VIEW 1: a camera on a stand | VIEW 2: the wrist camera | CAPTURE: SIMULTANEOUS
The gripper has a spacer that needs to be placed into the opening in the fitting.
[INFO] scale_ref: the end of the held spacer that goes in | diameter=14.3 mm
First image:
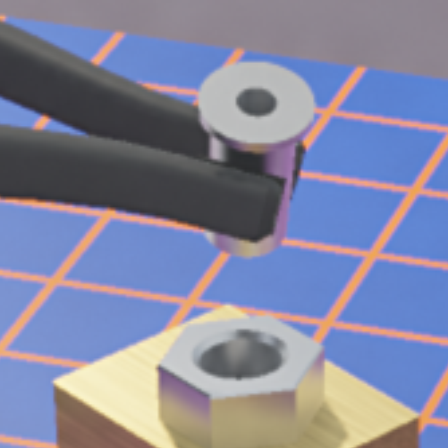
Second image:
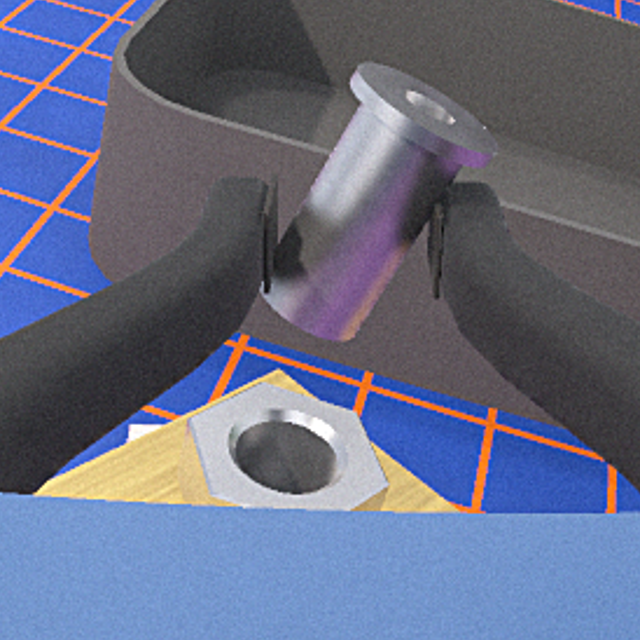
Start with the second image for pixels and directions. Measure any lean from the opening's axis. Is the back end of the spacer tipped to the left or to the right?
right
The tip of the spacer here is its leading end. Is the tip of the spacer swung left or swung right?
It's swung left.
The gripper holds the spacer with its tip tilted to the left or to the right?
The tip is tilted to the left.
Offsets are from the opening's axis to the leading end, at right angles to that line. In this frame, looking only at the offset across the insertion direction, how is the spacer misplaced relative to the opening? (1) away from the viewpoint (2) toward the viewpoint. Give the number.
1
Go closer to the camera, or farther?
Closer.
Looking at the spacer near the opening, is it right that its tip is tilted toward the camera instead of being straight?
Yes
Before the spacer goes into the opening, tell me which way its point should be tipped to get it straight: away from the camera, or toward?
Away
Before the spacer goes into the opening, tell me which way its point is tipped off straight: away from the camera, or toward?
Toward
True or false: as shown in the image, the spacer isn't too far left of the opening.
False
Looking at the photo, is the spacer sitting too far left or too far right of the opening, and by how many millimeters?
Too far left, 2.5 mm
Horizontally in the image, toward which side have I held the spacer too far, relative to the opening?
The left.
